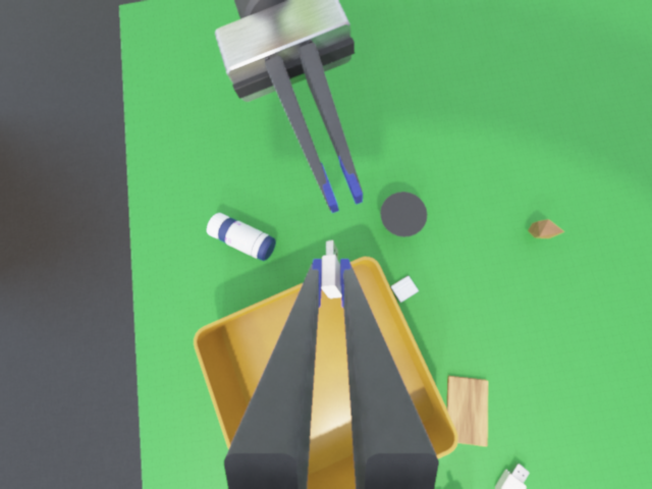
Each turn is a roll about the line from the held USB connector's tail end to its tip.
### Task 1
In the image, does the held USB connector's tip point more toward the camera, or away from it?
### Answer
away
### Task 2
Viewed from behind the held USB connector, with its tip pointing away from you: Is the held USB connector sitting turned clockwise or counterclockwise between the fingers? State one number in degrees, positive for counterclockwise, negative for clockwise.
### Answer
16
